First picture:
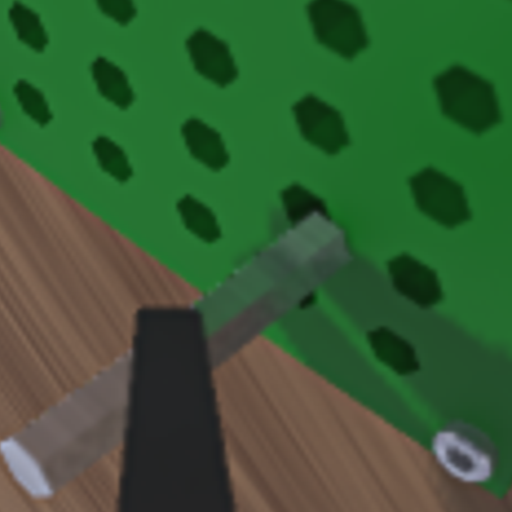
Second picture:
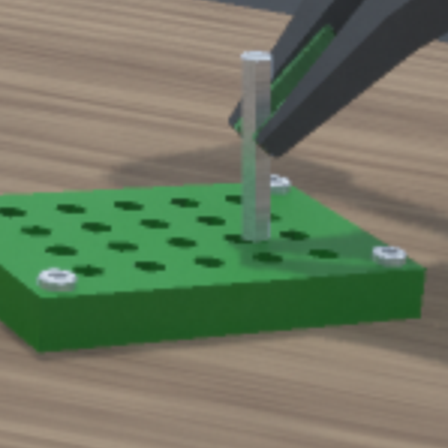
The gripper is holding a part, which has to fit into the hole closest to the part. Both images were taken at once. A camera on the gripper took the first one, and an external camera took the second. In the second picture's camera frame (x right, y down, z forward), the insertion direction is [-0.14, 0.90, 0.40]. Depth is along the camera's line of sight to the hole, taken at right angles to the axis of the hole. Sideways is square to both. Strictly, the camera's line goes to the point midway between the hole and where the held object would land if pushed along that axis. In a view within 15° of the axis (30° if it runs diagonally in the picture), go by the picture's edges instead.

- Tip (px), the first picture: (327, 238)
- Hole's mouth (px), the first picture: (306, 210)
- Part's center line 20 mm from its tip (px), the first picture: (175, 357)
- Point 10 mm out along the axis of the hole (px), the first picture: (239, 272)
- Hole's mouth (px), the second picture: (239, 238)
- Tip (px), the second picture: (255, 238)
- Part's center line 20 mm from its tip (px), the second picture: (256, 141)
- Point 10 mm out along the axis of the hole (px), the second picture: (243, 190)
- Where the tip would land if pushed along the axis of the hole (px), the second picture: (255, 240)
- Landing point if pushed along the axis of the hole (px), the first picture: (329, 236)
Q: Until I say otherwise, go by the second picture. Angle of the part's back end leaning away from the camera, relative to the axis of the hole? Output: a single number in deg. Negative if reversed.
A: -1
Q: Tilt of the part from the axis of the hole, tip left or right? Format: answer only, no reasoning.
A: Right
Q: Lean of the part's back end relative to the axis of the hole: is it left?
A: Yes
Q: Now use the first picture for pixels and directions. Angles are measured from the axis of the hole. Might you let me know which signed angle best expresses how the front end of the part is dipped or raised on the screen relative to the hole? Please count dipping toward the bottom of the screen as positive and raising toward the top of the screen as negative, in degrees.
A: +5°
